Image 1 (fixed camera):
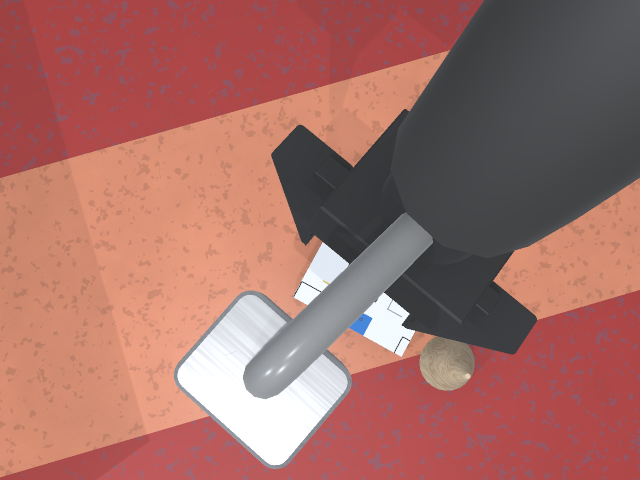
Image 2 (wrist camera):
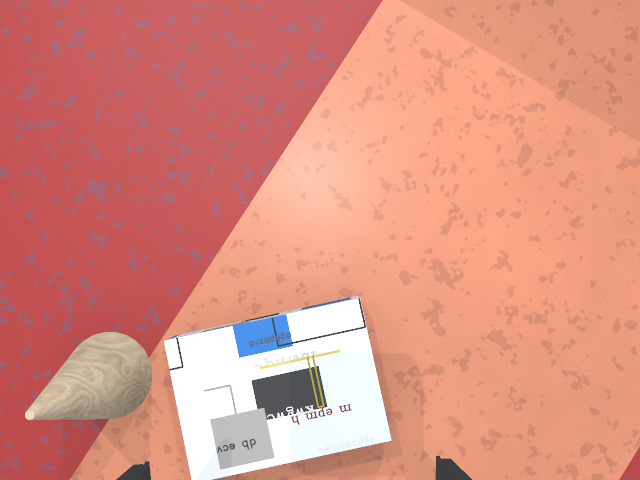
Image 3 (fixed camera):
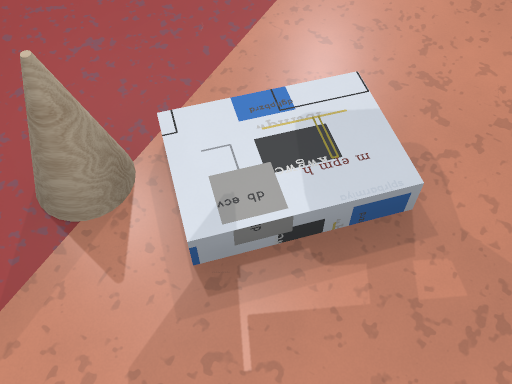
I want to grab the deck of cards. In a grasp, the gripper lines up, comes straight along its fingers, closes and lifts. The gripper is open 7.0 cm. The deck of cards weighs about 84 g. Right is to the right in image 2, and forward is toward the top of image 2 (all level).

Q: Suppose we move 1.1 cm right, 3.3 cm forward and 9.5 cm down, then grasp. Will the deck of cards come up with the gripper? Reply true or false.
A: false

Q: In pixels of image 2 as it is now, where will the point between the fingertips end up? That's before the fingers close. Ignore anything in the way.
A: (334, 309)

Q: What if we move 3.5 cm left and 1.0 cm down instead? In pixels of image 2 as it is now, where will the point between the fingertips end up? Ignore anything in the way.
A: (163, 461)

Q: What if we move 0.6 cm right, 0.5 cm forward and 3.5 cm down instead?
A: (318, 417)

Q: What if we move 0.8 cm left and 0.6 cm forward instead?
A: (260, 451)
